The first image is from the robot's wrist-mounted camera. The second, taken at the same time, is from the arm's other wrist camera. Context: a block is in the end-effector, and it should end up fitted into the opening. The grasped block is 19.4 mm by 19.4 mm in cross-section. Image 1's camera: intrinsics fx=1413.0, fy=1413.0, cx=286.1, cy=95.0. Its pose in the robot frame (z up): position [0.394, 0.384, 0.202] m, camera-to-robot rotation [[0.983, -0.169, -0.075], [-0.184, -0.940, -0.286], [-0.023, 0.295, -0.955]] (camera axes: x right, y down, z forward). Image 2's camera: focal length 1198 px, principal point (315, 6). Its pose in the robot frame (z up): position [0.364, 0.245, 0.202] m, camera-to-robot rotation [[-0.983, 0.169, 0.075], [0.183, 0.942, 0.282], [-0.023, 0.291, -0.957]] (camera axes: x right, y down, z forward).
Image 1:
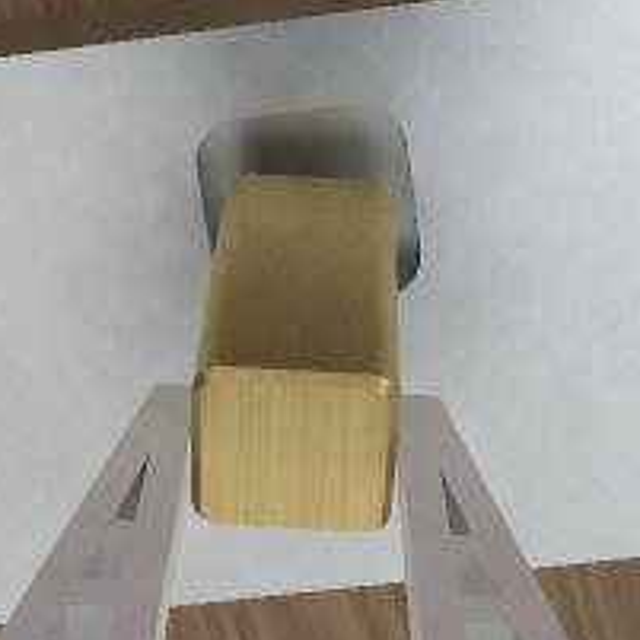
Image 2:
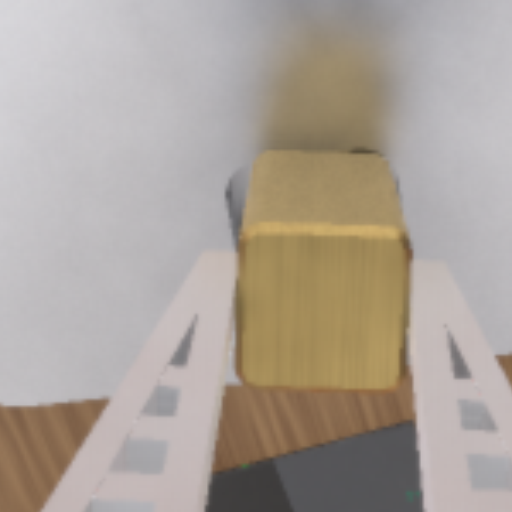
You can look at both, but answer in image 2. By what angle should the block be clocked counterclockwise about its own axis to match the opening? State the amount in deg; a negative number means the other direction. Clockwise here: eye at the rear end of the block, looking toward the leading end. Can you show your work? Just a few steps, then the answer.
Across its leading end, its midline runs from (257, 215) to (381, 219)
Matched to the opening, that would run from (258, 226) to (381, 209)
So it's rolled about 10° clockwise
Final answer: 10

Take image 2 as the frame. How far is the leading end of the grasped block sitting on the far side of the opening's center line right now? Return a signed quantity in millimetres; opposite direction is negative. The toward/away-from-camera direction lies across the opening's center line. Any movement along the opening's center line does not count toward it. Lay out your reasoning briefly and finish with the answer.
Image 2: leading end at (319, 217), opening at (318, 233)
Image 1: leading end at (307, 244), opening at (309, 210)
Let g be the gap along the axis, d the offset away from image 2's camera, and s the offset to the right in image 2
s ≈ 0.0 mm
In image 2 it looks -2.2 mm out along the axis: 0.46 g + 0.89 d = -2.2
In image 1 it looks 3.9 mm out along the axis: 0.37 g - 0.93 d - 0.02 s = 3.9
Solving: g = 1.9 mm, d = -3.4 mm
Final answer: -3.4

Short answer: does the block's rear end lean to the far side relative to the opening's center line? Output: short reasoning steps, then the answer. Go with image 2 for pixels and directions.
If it were straight, the block would be seen about 27° from end-on
It's seen about 16° from end-on
Its rear end leans 27 - 16 = 11° to the near side, so its leading end points to the far side
Final answer: no

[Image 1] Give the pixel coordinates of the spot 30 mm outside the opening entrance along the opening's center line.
(307, 325)

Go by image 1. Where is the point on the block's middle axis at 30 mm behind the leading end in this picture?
(296, 414)

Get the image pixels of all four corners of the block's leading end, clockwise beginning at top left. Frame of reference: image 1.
(233, 175), (387, 183), (378, 309), (232, 301)

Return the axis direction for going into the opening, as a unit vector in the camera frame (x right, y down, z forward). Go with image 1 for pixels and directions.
[0.02, -0.30, 0.96]

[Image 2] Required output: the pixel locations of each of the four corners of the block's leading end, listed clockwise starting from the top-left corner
(259, 154), (384, 159), (379, 279), (255, 275)

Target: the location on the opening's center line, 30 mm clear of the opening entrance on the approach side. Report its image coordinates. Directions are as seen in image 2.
(313, 352)

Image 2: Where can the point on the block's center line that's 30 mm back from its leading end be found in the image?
(322, 292)

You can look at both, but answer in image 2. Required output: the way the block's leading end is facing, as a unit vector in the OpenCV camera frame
[-0.01, -0.11, 0.99]

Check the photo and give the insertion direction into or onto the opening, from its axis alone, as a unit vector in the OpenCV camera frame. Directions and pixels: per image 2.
[0.02, -0.29, 0.96]

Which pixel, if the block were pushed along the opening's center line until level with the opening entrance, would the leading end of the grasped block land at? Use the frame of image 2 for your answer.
(320, 211)

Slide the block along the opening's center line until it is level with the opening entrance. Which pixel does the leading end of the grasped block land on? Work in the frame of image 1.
(307, 237)
